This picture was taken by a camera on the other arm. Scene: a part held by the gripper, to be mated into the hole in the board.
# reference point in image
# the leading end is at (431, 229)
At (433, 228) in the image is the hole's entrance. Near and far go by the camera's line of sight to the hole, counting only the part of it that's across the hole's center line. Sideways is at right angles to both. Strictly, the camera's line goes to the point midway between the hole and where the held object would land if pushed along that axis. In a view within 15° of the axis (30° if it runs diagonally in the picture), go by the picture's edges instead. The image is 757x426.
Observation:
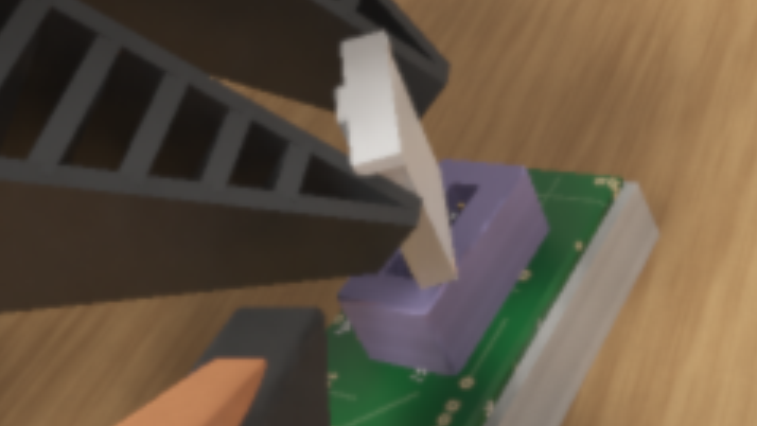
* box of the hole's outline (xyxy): [383, 182, 480, 278]
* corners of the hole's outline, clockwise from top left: (452, 182), (480, 185), (413, 278), (383, 274)
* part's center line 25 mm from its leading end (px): (370, 97)
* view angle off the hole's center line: 53°
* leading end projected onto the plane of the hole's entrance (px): (439, 245)
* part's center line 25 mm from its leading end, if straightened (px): (355, 66)
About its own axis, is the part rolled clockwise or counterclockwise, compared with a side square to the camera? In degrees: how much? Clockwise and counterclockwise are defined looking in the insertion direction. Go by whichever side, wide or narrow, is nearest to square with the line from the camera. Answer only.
clockwise, 13°
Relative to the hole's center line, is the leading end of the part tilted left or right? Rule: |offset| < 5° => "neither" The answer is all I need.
neither
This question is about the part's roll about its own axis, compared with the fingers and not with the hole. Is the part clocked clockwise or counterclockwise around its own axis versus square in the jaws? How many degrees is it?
counterclockwise, 15°
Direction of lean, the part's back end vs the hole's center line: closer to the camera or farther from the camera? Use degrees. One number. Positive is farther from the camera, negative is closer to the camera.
-15
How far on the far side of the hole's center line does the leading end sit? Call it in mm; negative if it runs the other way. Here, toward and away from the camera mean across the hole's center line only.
-4
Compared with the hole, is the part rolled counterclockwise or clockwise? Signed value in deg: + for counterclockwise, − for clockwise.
35
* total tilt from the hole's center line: 15°
